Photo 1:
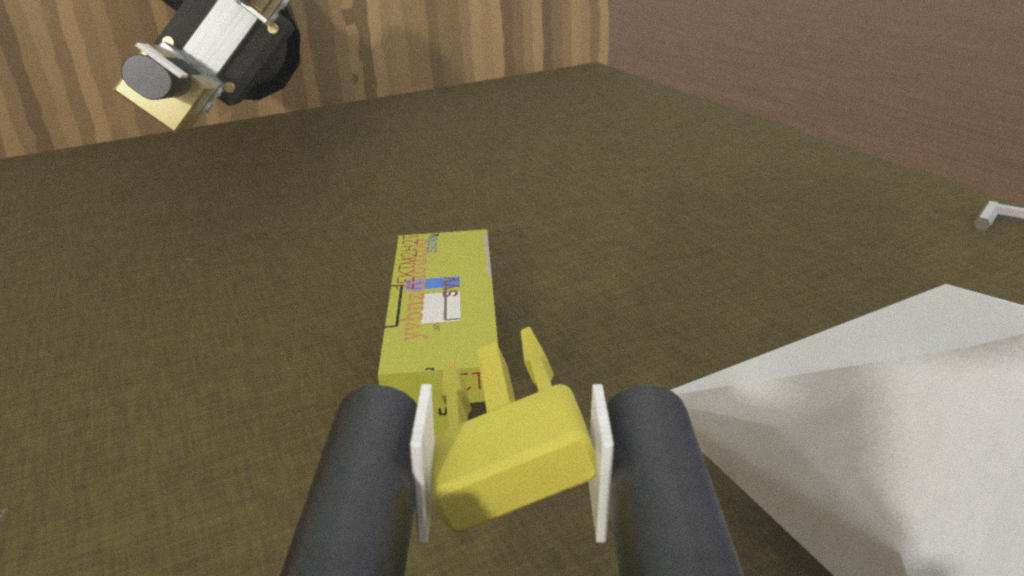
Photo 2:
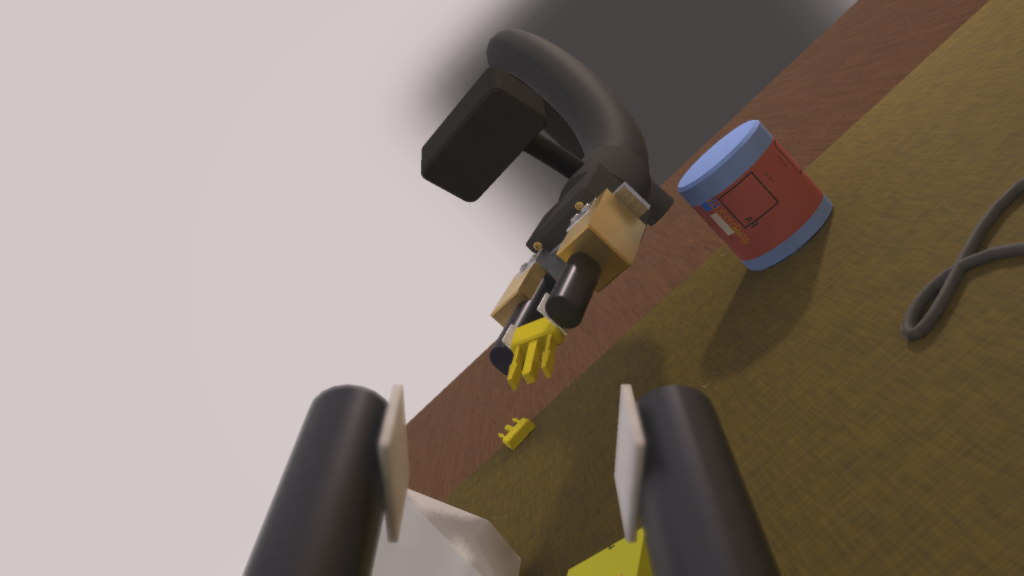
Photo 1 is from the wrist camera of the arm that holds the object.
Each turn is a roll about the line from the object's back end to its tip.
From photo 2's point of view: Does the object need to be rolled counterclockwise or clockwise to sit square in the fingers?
counterclockwise

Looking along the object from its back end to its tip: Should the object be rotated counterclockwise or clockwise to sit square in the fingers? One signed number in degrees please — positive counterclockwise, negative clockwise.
-21.7

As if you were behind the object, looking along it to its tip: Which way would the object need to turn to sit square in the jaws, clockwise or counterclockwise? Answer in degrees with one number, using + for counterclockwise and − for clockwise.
-21.7

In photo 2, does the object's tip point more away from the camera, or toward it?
toward

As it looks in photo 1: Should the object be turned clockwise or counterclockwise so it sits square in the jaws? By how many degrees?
21.7° clockwise
